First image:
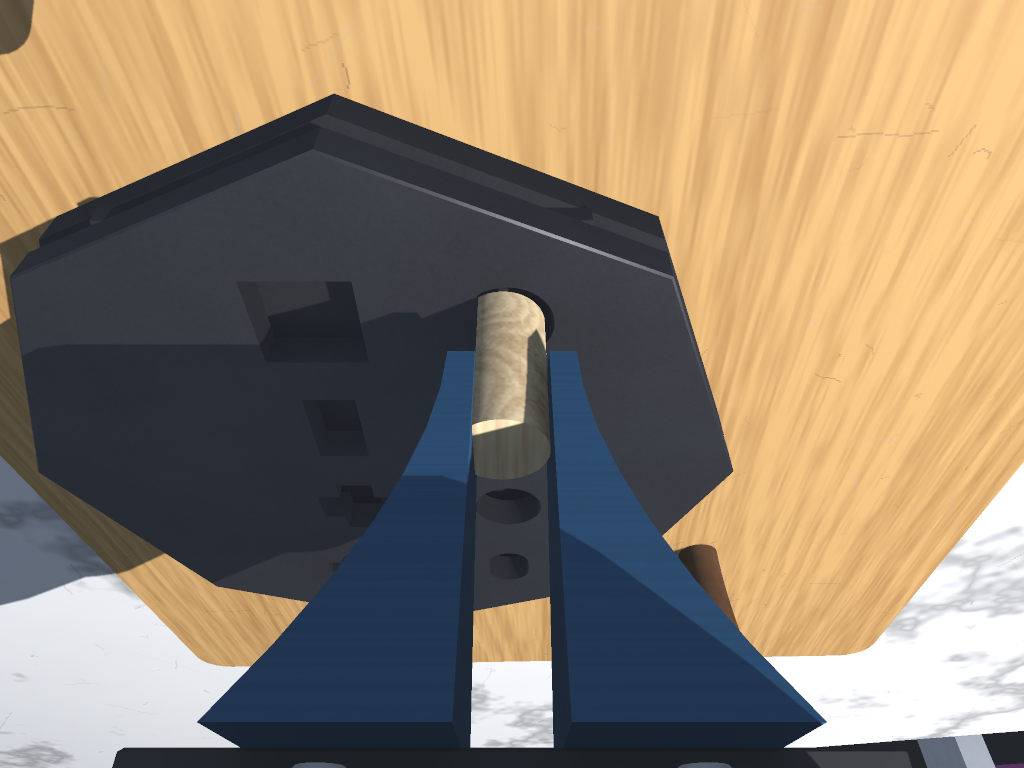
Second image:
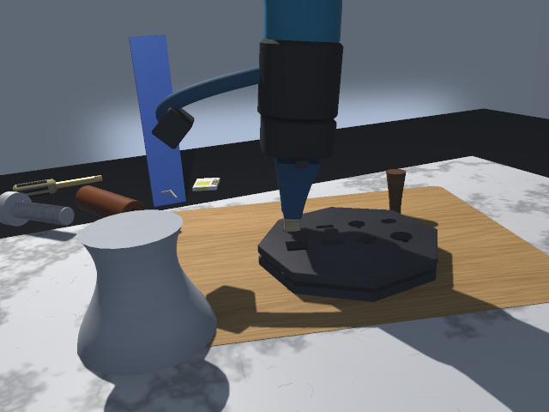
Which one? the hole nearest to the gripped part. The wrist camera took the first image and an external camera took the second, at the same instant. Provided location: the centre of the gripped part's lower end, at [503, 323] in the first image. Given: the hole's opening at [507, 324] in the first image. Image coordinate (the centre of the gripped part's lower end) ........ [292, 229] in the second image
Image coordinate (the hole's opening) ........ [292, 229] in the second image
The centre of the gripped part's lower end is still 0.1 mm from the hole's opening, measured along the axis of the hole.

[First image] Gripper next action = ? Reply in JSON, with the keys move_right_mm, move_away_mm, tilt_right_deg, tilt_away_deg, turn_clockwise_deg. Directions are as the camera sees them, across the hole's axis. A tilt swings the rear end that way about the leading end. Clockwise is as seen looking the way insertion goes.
{"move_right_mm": 0.7, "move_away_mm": 0.3, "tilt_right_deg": 0, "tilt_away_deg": 0, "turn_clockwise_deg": 0}

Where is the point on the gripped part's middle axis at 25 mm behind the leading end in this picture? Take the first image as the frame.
[501, 432]

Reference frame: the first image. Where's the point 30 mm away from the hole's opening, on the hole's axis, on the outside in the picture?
[506, 458]

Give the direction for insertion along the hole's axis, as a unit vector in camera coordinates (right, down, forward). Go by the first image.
[0.00, -0.73, 0.68]

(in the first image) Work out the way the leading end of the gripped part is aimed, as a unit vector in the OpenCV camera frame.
[0.00, -0.73, 0.68]

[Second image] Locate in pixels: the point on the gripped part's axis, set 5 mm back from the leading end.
[292, 224]

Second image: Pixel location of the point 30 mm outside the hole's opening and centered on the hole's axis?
[291, 198]

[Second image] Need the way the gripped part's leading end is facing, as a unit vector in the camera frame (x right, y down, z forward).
[0.06, 0.94, 0.33]

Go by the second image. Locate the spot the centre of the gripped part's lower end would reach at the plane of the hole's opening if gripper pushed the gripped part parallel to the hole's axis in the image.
[292, 229]

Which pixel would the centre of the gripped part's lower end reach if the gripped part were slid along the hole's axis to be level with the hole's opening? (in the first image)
[503, 323]
